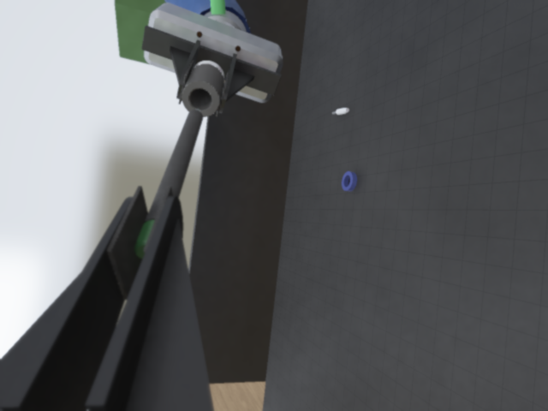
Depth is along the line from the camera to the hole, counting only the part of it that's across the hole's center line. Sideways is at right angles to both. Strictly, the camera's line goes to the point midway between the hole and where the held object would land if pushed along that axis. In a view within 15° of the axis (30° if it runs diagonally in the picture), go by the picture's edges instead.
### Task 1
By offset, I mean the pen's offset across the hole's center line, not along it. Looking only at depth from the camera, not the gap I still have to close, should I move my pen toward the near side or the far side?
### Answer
Toward the far side.
